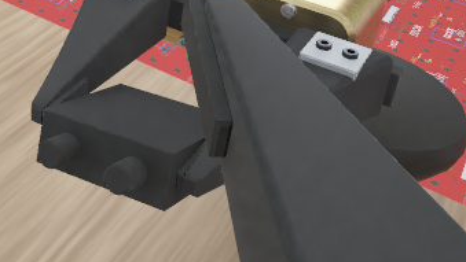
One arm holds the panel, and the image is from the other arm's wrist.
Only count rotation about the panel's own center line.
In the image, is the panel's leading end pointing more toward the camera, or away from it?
toward
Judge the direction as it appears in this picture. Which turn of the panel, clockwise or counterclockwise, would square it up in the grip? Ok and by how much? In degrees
clockwise, 6 degrees
